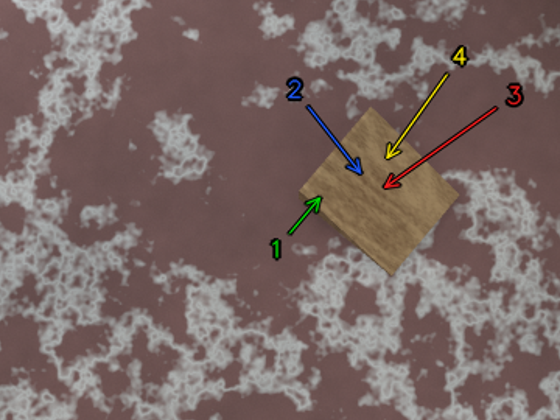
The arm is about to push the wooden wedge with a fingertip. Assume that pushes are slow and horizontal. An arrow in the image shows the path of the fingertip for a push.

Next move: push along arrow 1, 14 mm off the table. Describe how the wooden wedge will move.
It slides, and turns clockwise by about 10° (seen from above).
